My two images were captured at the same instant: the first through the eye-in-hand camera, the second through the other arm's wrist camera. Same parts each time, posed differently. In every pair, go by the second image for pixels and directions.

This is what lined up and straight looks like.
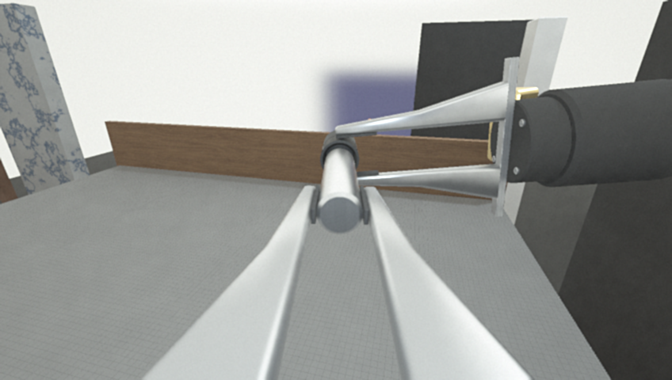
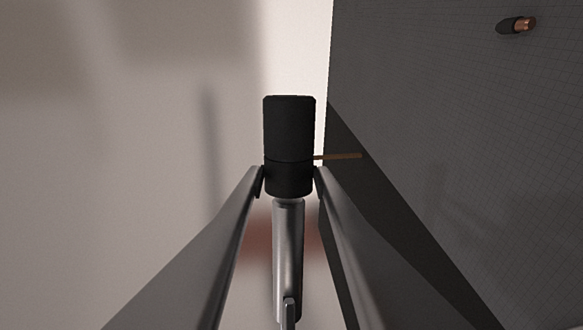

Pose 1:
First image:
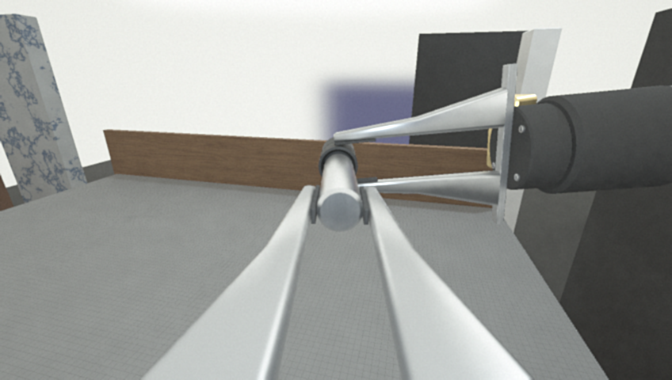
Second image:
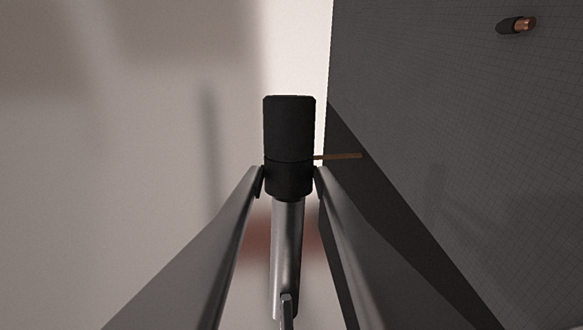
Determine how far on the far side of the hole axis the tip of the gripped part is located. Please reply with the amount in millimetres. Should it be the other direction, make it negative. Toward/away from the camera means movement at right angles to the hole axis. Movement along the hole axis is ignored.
-0.3
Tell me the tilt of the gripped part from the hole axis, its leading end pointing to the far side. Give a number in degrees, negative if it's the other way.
1
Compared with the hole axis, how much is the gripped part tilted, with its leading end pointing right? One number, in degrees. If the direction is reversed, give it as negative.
2
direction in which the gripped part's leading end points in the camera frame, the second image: [0.04, -0.96, -0.29]

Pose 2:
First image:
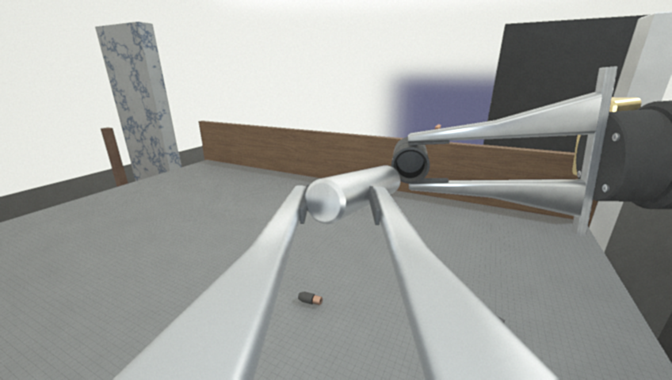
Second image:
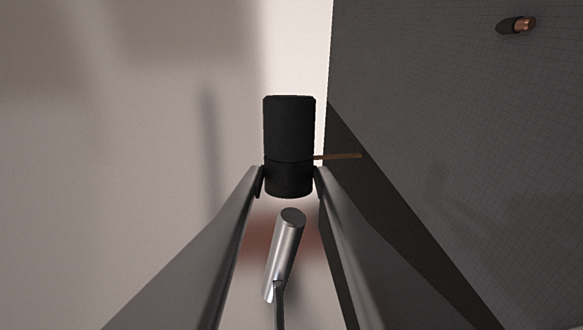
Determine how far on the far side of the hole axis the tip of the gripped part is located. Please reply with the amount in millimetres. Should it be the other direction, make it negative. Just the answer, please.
16.7
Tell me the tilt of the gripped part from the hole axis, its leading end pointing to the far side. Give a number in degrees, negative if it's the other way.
-13
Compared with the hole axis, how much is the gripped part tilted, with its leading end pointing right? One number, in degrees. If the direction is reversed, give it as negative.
11
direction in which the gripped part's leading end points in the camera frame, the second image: [0.20, -0.84, -0.51]

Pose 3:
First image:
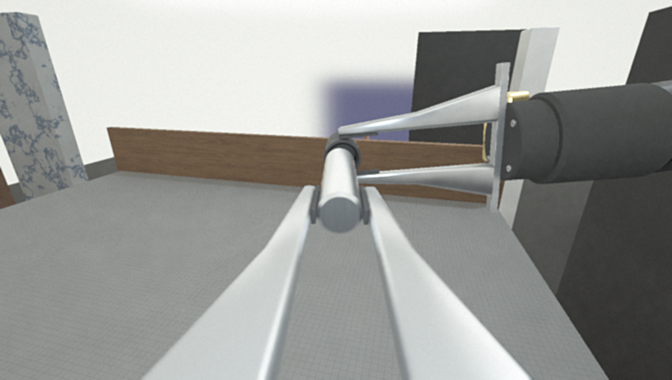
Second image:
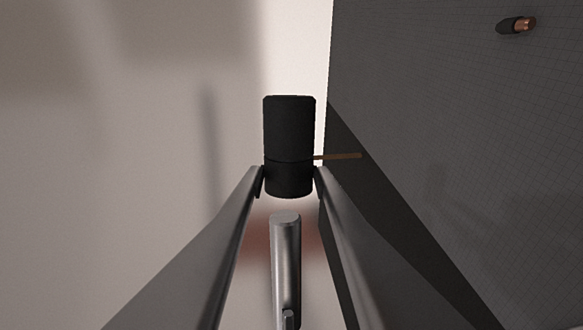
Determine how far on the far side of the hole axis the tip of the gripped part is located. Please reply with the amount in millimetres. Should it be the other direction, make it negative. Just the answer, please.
2.3
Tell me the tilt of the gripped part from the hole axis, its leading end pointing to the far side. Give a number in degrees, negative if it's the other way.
-1
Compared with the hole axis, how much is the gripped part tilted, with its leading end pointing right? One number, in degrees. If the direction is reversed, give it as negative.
-1
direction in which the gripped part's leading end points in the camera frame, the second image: [-0.01, -0.95, -0.31]
